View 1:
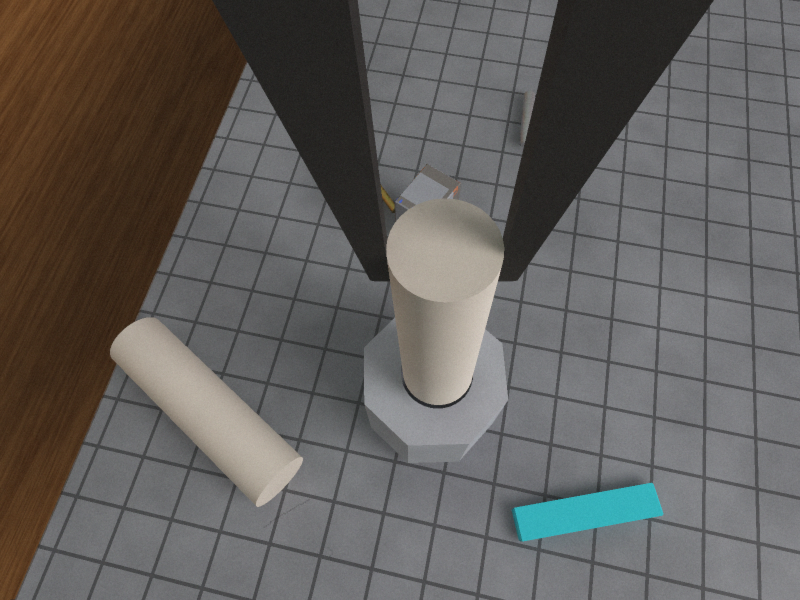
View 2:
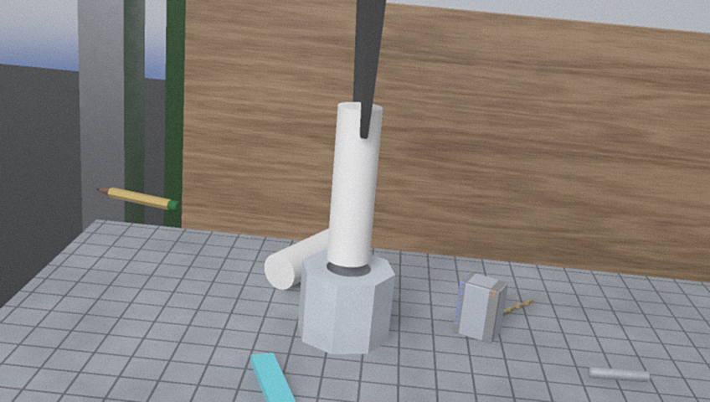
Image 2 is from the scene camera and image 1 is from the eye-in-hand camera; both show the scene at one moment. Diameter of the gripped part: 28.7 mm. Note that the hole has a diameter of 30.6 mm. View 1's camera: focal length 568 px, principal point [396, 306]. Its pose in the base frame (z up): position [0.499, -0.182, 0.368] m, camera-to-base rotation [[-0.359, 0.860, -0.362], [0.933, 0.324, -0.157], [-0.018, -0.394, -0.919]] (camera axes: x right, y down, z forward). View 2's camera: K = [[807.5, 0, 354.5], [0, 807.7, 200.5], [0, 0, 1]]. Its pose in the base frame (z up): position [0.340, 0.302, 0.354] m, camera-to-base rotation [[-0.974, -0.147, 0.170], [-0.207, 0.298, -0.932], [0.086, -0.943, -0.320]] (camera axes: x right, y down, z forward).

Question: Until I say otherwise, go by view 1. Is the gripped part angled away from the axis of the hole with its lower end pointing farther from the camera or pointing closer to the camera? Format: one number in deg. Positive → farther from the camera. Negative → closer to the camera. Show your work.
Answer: Lower end at [437, 371]
50 mm back along its center line: [440, 328]
If it were straight, that would be at [444, 328]
The difference has a component of 1.4 px closer to the camera
At about 2.8 px/mm, that's 1.4 / 2.8 = 0.5 mm
Its top leans asin(0.5 / 50) = 1° that way, so its lower end points farther from the camera
Answer: 1
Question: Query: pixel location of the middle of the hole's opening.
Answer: [437, 372]
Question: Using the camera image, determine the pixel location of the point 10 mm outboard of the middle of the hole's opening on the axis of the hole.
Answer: [438, 365]
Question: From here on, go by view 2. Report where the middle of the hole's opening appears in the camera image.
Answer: [348, 267]
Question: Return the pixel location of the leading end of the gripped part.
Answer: [348, 260]
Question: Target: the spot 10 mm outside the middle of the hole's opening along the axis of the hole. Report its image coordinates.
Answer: [350, 253]
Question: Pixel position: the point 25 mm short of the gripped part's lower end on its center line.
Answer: [350, 225]
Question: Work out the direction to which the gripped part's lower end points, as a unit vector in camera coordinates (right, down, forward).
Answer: [-0.08, 0.95, 0.29]
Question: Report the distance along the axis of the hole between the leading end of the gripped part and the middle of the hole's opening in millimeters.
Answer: 5.3 mm
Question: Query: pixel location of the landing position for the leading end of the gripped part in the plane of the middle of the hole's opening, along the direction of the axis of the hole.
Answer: [347, 267]
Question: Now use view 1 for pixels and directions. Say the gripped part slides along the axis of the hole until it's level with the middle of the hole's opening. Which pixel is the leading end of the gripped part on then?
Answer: [437, 375]
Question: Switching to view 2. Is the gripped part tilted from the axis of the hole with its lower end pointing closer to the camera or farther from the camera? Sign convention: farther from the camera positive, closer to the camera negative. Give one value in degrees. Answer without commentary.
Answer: -2
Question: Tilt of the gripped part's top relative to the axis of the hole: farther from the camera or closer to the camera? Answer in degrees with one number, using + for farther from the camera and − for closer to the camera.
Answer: 2
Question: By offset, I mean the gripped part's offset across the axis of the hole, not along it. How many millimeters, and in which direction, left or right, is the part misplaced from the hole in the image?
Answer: 0.9 mm, left
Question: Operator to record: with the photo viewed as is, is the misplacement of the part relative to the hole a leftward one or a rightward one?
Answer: Leftward
